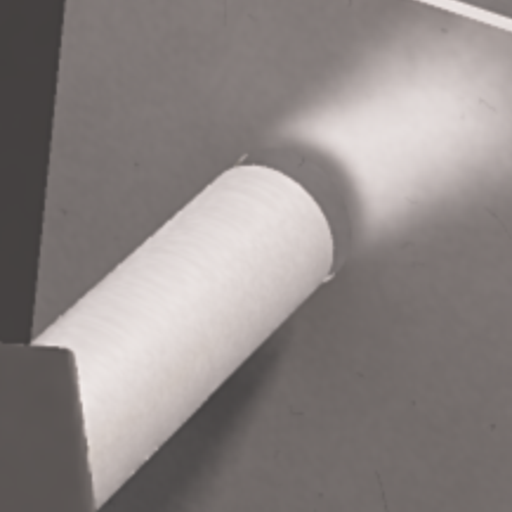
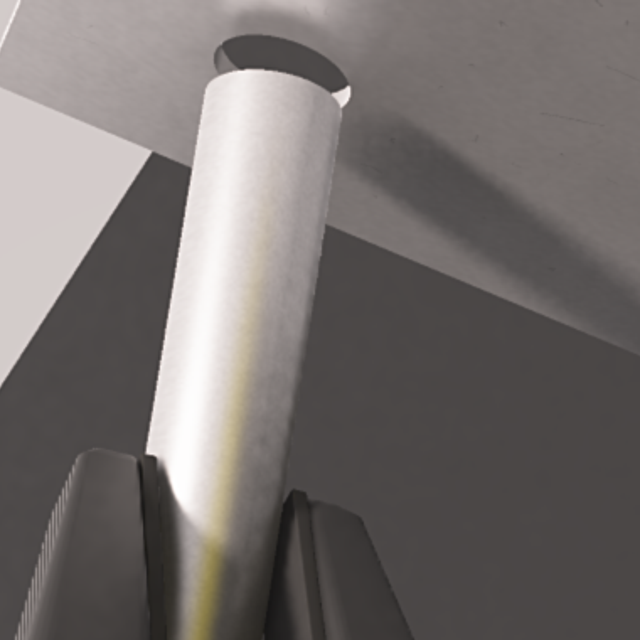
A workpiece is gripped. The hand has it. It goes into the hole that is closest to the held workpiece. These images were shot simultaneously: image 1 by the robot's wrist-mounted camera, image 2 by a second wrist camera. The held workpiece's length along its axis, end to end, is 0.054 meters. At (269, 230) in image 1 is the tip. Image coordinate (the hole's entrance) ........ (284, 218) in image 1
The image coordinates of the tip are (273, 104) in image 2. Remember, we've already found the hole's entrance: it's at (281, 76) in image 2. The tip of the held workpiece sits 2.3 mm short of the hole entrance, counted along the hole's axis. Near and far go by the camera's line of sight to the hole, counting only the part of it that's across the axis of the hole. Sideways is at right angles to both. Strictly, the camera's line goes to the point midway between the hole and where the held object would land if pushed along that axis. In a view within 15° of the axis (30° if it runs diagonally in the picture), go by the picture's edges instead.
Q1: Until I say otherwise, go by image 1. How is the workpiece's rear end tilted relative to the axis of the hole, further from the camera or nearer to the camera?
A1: Further

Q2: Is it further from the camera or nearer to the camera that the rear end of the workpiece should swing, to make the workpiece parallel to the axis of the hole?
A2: Nearer

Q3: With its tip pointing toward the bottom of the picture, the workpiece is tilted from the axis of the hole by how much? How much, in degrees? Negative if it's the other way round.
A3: -3.9

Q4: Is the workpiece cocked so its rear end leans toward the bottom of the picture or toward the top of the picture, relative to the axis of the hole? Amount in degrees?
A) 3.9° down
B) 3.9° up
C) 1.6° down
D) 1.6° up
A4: A

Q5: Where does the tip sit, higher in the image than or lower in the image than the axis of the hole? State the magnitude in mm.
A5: 0.0 mm

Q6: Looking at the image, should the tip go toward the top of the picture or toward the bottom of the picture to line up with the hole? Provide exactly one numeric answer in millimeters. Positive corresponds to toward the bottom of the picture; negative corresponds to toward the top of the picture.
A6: 0.0

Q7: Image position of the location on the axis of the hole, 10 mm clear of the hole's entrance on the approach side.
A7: (212, 274)

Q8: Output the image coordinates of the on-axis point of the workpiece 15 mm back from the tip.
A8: (151, 342)

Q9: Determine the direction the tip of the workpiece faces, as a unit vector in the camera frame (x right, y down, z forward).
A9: [0.56, -0.39, 0.73]

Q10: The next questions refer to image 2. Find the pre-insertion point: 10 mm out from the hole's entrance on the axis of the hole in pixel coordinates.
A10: (245, 199)

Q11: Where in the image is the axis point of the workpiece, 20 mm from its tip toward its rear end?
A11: (231, 366)

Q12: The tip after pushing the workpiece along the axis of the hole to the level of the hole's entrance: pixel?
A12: (281, 76)

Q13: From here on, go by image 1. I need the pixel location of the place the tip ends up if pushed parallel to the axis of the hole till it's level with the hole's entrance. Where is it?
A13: (284, 218)
